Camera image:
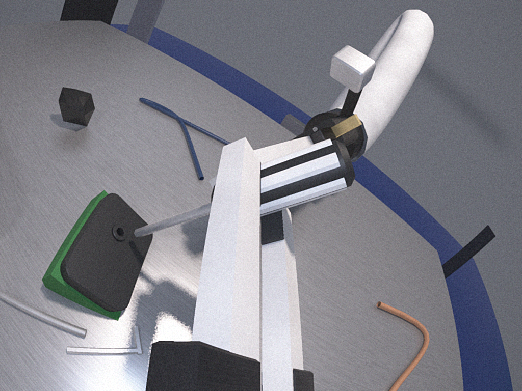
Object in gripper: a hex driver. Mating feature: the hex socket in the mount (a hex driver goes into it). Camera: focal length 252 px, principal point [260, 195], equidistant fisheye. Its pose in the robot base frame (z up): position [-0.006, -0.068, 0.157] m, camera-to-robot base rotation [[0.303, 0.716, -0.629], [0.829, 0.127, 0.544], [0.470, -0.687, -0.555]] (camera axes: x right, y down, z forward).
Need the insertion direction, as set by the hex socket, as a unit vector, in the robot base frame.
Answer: [-0.19, -0.51, -0.84]

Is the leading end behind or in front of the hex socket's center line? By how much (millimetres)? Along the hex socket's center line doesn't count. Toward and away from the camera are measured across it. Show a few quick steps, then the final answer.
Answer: Leading end at [137, 233], hex socket at [120, 231]
Gap along the axis ≈ 7.5 mm
Pushed straight in, it lands at [130, 237]
Its miss has a component of 6.6 px away from the viewer
Scale that way ≈ 1.17 px/mm
Offset = 6.6 / 1.17 = 5.6 mm
So: Behind, 5.6 mm

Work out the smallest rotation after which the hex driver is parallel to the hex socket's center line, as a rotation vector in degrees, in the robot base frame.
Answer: [3, -3, 1]

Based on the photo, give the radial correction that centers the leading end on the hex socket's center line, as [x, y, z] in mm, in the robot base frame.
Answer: [-0.2, -6.7, 4.1]

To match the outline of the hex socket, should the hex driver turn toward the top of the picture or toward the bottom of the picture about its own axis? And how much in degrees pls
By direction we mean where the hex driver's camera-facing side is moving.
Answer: Unclear from this view: somewhere between 14° up and 22° down. I'd look again from closer, or from another side.

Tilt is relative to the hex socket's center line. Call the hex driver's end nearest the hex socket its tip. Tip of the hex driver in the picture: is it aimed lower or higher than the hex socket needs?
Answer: higher

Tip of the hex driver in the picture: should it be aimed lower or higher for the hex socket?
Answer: lower

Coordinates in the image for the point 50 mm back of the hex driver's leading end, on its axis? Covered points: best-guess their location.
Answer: [200, 211]

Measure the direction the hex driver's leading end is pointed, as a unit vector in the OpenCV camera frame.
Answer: [-0.90, 0.30, 0.30]

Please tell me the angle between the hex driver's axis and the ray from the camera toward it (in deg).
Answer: 43°

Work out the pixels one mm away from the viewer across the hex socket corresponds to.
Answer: 1.2

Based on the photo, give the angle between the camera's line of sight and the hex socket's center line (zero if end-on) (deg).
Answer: 39°

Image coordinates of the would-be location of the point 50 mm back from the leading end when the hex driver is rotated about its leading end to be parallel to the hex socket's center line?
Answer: [197, 205]
